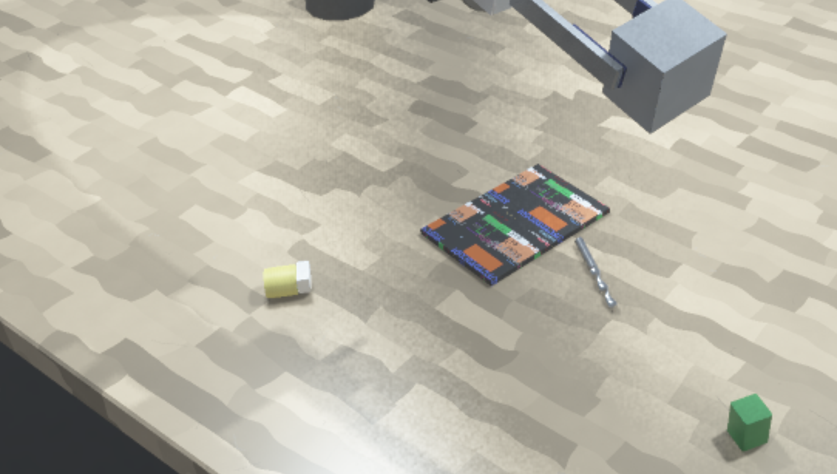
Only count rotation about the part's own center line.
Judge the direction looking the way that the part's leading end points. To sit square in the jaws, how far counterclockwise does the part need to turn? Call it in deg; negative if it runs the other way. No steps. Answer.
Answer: +9.7
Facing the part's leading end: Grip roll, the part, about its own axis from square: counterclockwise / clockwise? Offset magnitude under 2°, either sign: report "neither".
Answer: Counterclockwise
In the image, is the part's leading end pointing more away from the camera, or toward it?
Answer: Toward
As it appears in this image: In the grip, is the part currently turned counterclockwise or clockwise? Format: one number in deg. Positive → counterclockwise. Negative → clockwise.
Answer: +9.7
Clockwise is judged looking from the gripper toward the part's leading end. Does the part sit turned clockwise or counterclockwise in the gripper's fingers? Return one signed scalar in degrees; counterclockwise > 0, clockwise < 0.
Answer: -9.7
